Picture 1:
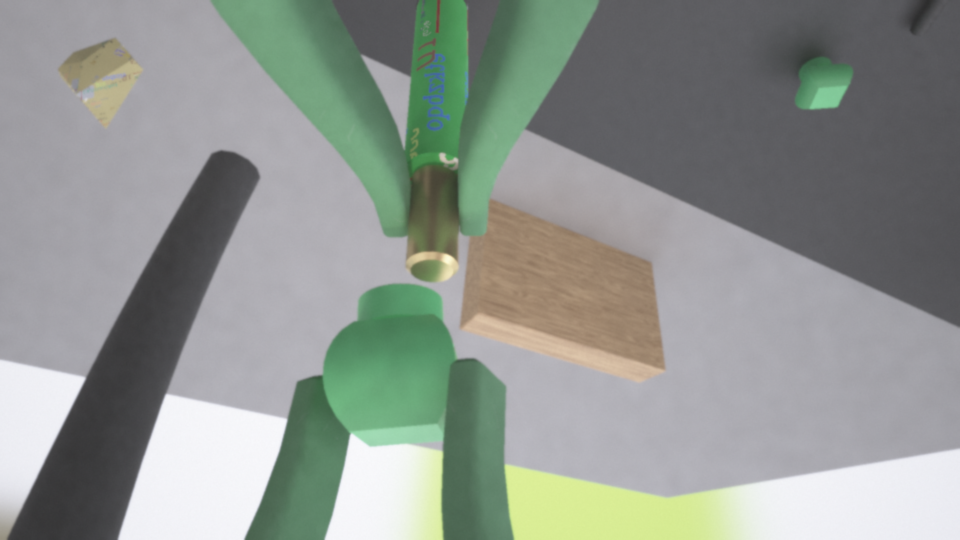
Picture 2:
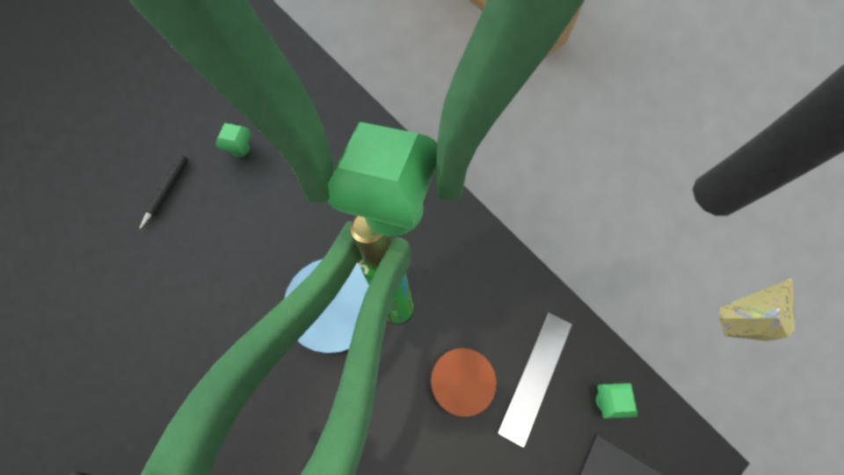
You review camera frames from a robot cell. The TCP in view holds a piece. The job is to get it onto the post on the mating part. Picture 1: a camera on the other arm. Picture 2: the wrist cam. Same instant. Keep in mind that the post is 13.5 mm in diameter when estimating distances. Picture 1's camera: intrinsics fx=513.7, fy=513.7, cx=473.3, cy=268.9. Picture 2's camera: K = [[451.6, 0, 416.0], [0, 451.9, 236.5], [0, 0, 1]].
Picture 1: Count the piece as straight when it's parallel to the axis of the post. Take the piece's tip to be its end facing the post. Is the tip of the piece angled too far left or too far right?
Too far left
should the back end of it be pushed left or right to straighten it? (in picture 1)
left
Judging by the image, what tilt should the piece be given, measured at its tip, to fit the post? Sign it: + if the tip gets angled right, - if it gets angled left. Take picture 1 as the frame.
4°
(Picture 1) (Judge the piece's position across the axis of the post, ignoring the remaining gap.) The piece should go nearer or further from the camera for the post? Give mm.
Nearer, 7.6 mm.
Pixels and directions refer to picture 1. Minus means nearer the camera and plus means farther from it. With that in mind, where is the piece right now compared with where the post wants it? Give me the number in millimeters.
+7.6 mm
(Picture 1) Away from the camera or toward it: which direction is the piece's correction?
Toward the camera.
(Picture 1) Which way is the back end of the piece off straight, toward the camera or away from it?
Away from the camera, by 3°.
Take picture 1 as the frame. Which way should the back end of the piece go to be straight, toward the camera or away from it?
Toward the camera, by 3°.
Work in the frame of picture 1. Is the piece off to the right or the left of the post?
It's off to the left.
